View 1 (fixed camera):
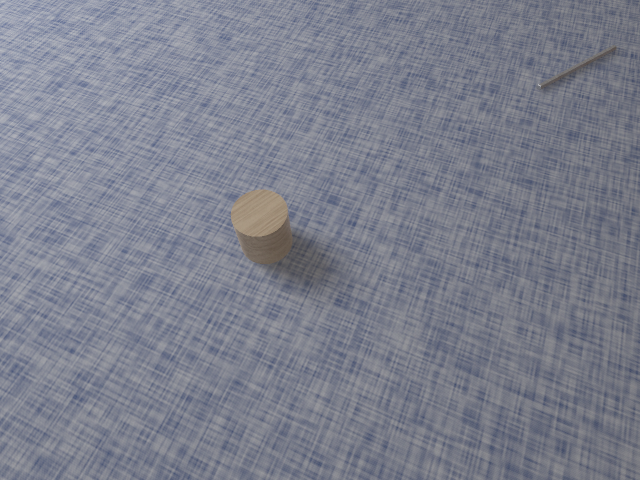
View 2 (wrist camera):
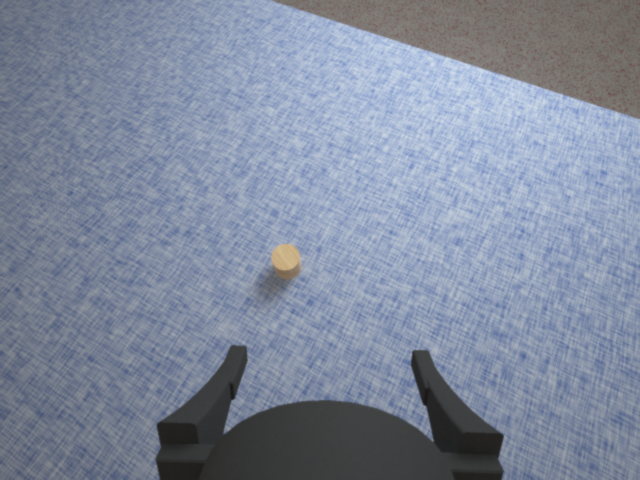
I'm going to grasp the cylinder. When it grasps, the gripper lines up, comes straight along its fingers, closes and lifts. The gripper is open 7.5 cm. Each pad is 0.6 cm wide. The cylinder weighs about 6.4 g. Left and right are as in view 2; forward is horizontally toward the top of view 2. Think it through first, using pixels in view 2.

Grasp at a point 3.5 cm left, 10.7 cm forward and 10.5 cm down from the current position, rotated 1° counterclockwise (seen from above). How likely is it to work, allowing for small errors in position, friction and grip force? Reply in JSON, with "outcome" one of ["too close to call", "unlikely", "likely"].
Open fingertips: [242, 240] and [330, 239]
Their height above the table: 2.3 cm
Way in: clear.
The fingers overlap it by 0.3 cm from their tips.
They meet a corner or a slope.
That's too steep for friction to hold.
Answer: {"outcome": "unlikely"}
